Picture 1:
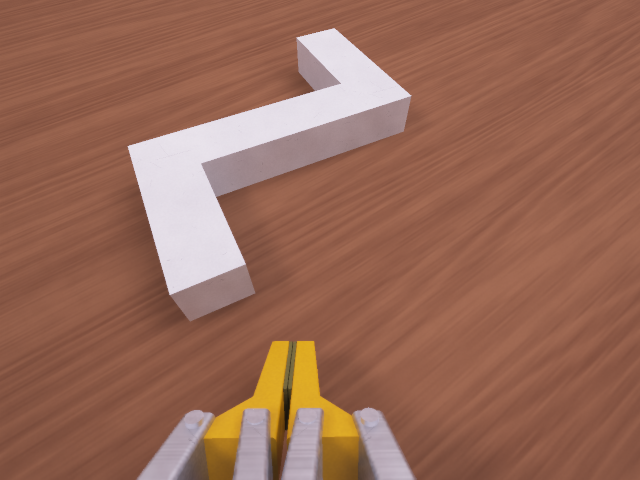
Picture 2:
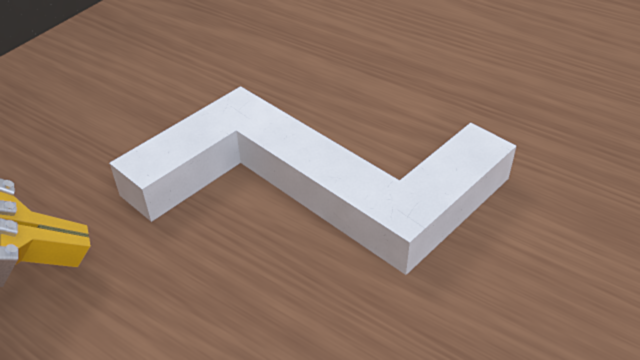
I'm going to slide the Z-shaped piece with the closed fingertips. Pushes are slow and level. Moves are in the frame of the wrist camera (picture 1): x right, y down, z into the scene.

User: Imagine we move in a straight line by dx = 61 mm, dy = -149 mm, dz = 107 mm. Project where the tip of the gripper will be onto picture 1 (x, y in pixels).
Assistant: [399, 74]

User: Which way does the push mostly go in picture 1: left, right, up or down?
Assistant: up

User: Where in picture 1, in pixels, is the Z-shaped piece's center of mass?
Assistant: [280, 138]

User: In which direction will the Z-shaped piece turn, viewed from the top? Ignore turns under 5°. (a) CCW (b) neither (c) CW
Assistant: a
